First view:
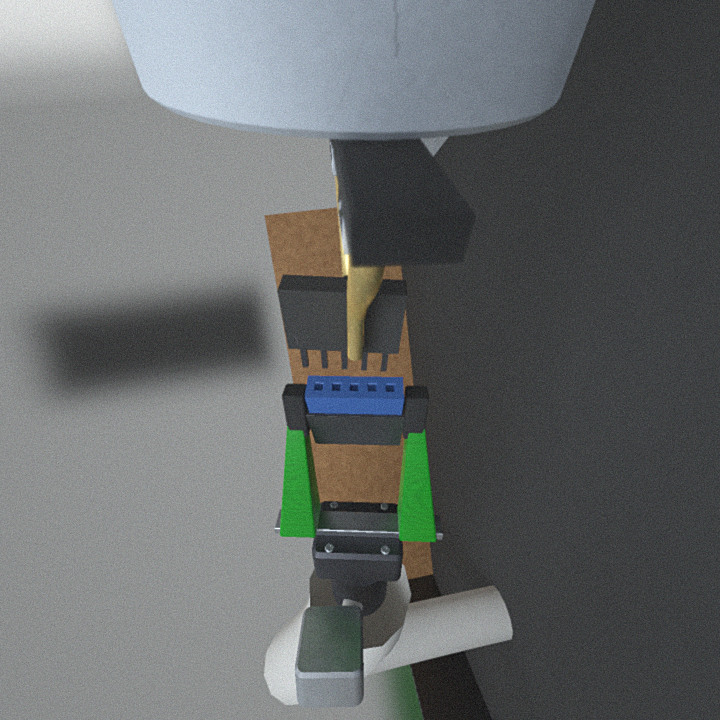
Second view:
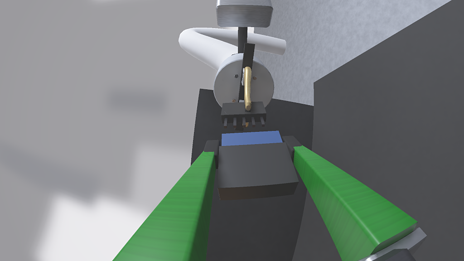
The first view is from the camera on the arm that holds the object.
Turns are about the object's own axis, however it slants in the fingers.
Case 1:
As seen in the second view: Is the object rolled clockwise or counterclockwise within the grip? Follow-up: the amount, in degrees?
9° counterclockwise
